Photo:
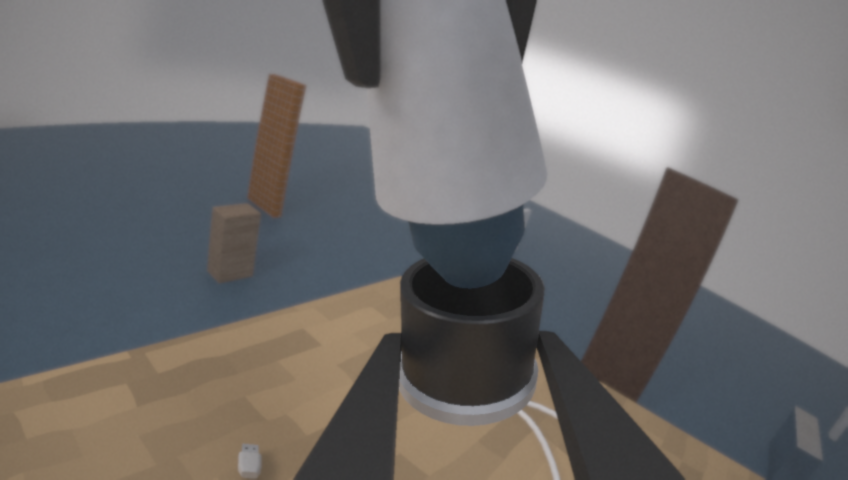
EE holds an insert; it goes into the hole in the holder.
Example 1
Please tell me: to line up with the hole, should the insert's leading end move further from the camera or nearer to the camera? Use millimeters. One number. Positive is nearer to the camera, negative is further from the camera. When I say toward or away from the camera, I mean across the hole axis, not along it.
0.2
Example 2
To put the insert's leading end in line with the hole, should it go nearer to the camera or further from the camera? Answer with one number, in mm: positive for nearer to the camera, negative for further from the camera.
0.2
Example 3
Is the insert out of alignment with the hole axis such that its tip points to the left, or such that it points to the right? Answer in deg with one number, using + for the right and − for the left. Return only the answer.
9
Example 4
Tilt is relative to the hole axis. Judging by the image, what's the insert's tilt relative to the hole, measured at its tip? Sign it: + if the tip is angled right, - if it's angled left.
9°
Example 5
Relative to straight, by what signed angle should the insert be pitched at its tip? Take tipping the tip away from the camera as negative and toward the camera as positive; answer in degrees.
+8°
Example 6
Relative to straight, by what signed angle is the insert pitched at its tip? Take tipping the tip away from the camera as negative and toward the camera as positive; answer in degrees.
-8°
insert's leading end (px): (473, 268)
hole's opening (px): (472, 281)
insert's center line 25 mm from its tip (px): (459, 169)
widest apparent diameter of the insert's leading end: 64 px
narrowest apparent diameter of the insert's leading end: 37 px
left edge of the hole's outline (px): (412, 277)
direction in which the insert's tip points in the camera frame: [0.17, 0.84, 0.52]
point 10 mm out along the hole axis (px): (474, 242)
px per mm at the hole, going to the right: 4.3
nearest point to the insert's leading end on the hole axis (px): (473, 268)
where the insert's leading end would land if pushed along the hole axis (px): (472, 280)
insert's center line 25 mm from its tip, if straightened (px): (478, 162)
